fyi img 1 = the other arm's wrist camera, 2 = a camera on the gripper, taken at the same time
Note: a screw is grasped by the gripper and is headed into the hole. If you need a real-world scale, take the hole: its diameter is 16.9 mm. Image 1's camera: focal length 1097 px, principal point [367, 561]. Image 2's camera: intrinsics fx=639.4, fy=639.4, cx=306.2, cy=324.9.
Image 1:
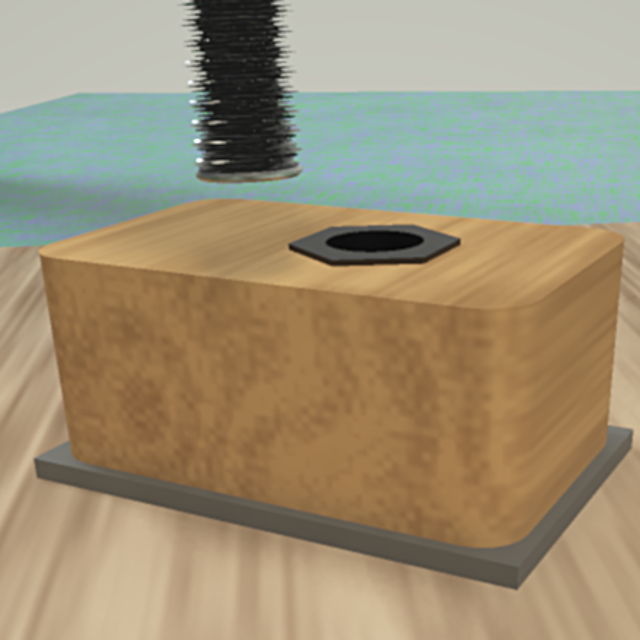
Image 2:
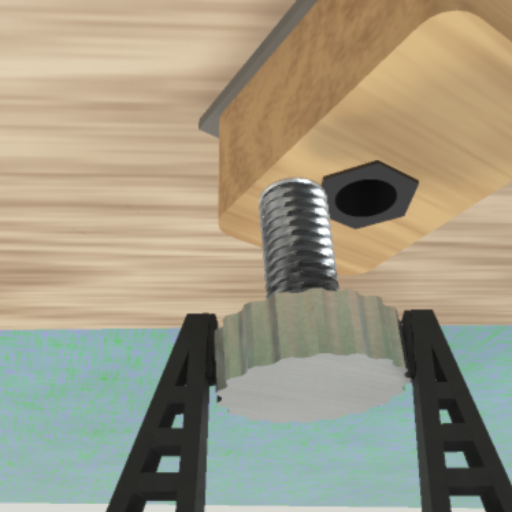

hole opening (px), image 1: [374, 240]
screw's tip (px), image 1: [249, 176]
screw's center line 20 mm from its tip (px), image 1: [237, 22]
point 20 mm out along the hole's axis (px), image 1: [372, 114]
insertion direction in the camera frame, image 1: [0.02, 0.88, 0.48]
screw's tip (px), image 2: [292, 197]
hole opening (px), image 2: [365, 198]
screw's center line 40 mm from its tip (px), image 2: [310, 357]
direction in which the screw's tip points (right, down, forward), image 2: [-0.10, -0.89, 0.44]
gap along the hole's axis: 14.6 mm
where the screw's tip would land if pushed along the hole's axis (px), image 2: [290, 147]
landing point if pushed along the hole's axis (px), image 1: [256, 277]
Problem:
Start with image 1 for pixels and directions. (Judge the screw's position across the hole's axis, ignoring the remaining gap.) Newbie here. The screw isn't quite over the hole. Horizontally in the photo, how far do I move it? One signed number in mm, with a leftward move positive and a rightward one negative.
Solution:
-19.1 mm
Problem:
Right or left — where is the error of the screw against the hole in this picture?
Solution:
Left
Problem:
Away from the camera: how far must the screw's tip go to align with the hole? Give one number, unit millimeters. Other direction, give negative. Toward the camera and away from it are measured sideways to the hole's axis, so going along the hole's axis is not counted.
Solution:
22.3
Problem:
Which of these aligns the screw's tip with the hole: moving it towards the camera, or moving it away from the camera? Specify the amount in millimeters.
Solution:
away, 22.3 mm
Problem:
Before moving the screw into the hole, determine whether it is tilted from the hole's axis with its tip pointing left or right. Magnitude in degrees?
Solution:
right, 1°
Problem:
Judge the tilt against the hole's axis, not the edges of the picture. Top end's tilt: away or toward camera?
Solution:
away
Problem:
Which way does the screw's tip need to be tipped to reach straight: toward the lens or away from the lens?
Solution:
Away from the lens, by 3°.
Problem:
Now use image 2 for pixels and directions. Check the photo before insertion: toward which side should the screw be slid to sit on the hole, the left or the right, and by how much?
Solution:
The right, 18.2 mm
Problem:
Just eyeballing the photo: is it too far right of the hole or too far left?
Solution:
It's too far left.
